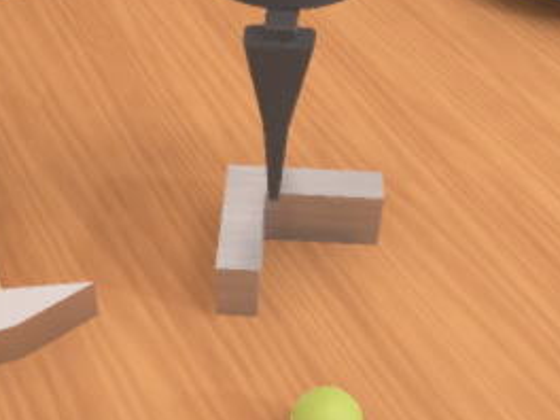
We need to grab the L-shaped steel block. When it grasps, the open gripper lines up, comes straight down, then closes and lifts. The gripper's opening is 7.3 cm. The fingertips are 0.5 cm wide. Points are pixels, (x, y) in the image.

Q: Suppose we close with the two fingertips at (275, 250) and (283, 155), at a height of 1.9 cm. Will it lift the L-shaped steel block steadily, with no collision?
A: Yes.
